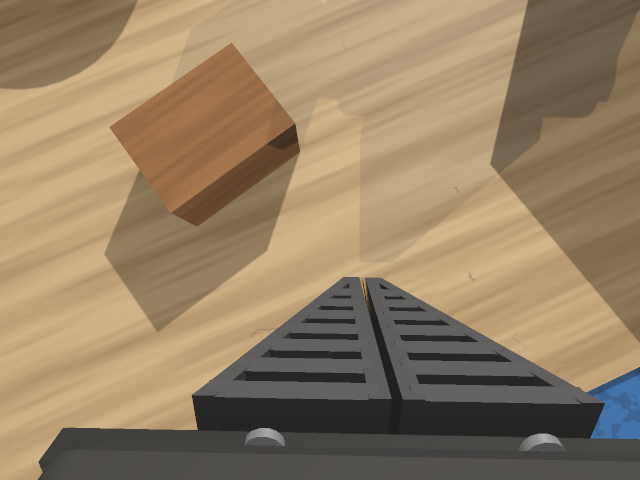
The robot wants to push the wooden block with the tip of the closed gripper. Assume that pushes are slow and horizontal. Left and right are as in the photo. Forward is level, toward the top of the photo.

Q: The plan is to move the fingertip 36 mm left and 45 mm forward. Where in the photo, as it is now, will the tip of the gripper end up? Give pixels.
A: [233, 142]

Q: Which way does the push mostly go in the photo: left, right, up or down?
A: up

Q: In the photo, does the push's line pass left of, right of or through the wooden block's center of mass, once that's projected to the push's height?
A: Right of it

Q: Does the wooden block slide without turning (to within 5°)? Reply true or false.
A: false
